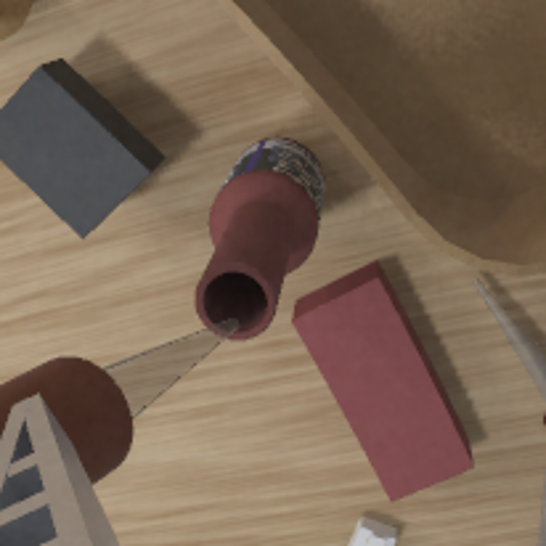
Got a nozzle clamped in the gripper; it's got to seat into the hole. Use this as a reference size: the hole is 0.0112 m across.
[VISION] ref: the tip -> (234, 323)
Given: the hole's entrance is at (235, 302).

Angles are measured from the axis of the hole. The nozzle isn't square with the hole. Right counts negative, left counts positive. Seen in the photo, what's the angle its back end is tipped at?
19°

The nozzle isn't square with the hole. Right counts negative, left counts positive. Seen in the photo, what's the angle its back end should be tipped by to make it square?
-19°
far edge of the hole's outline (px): (224, 330)
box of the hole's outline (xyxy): [203, 271, 267, 333]
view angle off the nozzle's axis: 30°
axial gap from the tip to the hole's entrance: 6.4 mm
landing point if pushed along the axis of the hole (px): (239, 310)
